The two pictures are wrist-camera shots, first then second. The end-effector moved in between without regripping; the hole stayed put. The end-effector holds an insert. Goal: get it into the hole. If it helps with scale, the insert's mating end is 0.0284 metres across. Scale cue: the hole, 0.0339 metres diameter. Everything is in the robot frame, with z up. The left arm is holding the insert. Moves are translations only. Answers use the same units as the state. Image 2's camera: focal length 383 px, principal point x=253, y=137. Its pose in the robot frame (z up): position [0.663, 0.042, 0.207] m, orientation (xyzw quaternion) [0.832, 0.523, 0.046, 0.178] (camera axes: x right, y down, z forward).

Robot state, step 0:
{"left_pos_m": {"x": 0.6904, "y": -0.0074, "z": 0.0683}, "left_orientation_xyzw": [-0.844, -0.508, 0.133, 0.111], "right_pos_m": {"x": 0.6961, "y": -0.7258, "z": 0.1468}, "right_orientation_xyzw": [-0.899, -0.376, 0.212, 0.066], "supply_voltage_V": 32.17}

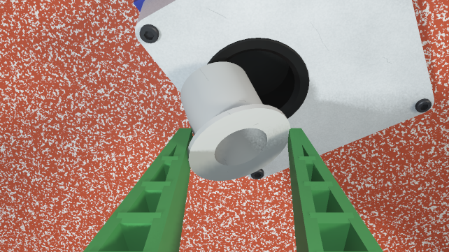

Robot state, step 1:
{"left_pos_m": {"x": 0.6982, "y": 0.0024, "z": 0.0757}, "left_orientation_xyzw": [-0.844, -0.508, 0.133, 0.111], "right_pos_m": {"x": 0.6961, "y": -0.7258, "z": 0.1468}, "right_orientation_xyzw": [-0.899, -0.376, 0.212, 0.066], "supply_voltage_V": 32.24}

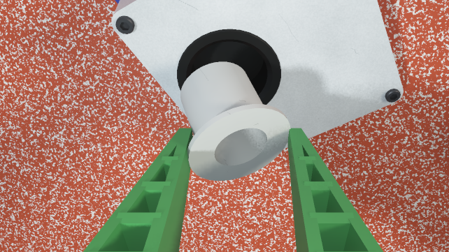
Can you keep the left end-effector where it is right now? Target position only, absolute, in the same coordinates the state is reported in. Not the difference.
{"x": 0.6982, "y": 0.0024, "z": 0.0757}
